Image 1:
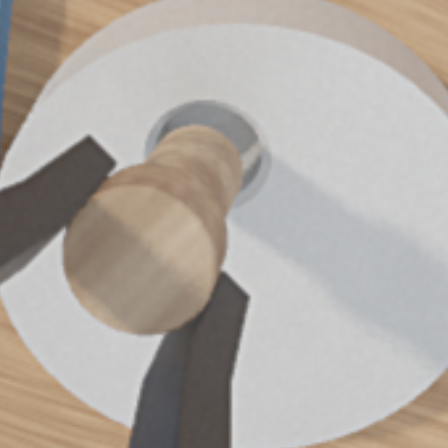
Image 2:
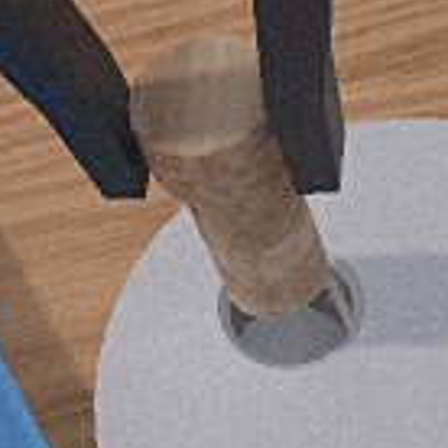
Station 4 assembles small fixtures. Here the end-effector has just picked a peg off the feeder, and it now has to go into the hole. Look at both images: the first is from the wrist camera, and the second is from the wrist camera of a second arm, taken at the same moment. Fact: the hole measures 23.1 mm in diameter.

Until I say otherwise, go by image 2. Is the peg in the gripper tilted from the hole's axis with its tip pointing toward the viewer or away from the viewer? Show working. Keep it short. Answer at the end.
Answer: Tip at [279, 279]
50 mm back along its center line: [204, 97]
If it were straight, that would be at [272, 118]
The difference has a component of 29.0 px away from the viewer
At about 5.39 px/mm, that's 29.0 / 5.39 = 5.4 mm
Its rear end leans asin(5.4 / 50) = 6° that way, so its tip points toward the viewer
Final answer: Toward

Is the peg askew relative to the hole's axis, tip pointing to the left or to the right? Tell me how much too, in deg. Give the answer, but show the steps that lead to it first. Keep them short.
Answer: Tip at [279, 279]
50 mm back along its center line: [204, 97]
If it were straight, that would be at [272, 118]
The difference has a component of 66.8 px to the left
At about 6.54 px/mm, that's 66.8 / 6.54 = 10.2 mm
Its rear end leans asin(10.2 / 50) = 12° that way, so its tip points to the right
Final answer: Right, 12°

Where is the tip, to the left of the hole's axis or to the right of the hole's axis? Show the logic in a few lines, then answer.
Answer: Tip at [279, 279], hole at [291, 303]
Gap along the axis ≈ 7.6 mm
Pushed straight in, it lands at [280, 300]
Its miss has a component of 10.7 px to the left
Scale that way ≈ 5.45 px/mm
Offset = 10.7 / 5.45 = 2.0 mm
Final answer: Left

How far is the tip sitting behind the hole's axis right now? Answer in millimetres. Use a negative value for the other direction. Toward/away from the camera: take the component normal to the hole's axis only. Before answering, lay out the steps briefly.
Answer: Image 2: tip at [279, 279], hole at [291, 303]
Image 1: tip at [198, 168], hole at [207, 158]
Let g be the gap along the axis, d the offset away from image 2's camera, and s the offset to the right in image 2
s ≈ -2.0 mm
In image 2 it looks 4.3 mm out along the axis: 0.48 g + 0.88 d + 0.01 s = 4.3
In image 1 it looks 2.2 mm out along the axis: 0.48 g - 0.78 d + 0.41 s = 2.2
Solving: g = 7.6 mm, d = 0.8 mm
Final answer: 0.8

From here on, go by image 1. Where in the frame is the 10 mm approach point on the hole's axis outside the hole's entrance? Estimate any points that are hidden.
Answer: [203, 182]

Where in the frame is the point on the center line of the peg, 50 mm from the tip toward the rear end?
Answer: [138, 260]

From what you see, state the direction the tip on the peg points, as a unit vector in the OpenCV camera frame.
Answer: [-0.06, -0.40, 0.91]

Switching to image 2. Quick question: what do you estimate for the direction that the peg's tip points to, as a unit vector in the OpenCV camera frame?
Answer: [0.23, 0.53, 0.81]

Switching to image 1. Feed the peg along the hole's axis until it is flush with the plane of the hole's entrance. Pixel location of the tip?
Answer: [202, 150]
